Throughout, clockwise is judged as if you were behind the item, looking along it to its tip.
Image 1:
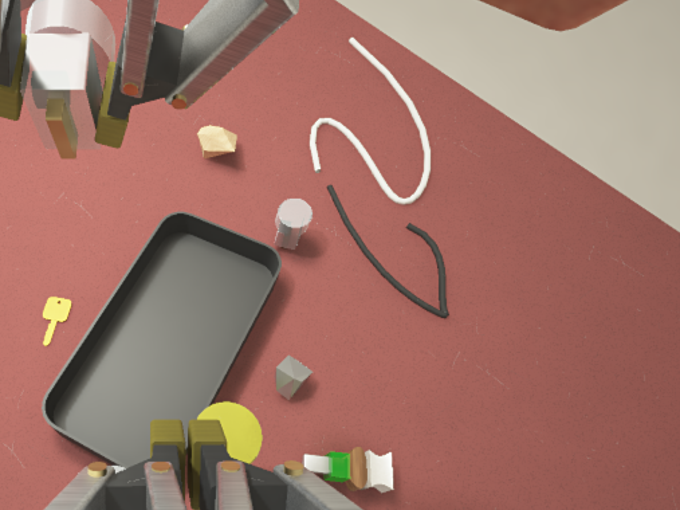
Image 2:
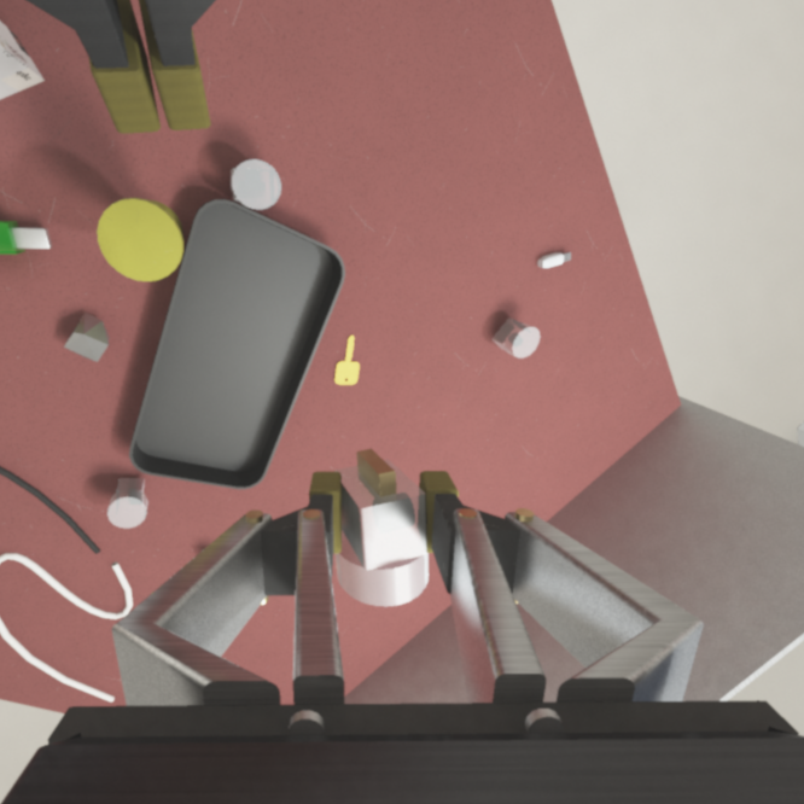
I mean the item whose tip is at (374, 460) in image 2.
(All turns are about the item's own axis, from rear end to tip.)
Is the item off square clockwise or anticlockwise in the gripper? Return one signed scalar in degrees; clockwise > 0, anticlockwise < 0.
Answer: 18

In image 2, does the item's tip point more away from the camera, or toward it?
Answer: toward

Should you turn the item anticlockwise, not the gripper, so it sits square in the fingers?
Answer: yes
